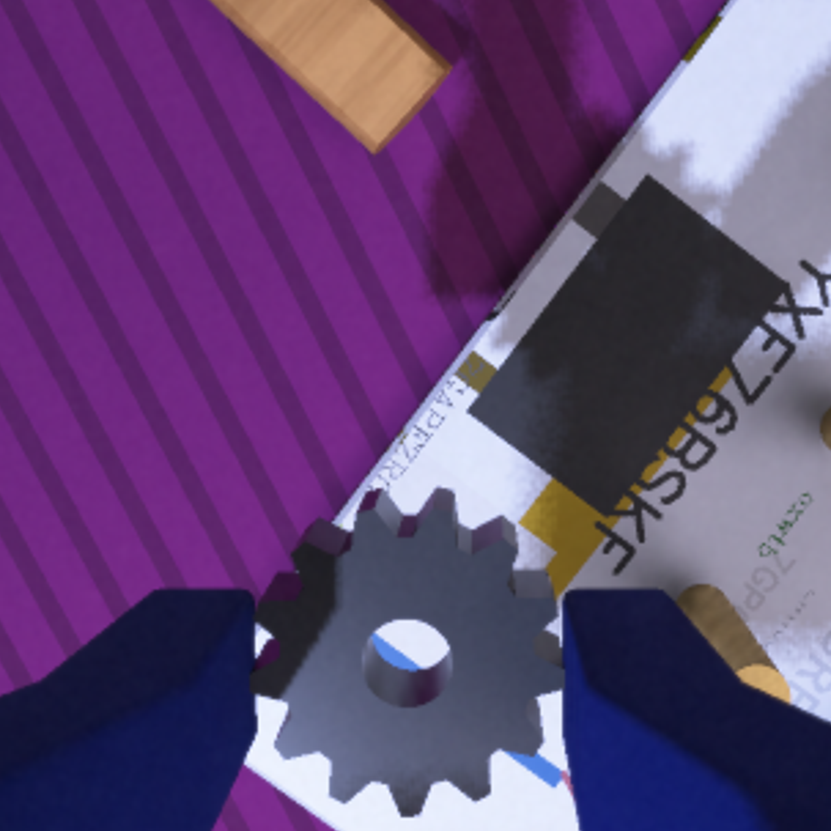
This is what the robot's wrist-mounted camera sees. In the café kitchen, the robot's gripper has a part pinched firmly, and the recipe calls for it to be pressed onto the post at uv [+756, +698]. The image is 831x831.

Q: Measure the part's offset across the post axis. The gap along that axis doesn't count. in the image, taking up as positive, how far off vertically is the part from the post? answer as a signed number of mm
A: +13 mm
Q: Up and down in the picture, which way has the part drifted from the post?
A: Up
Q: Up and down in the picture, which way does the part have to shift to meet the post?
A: Down
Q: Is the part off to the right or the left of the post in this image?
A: The left
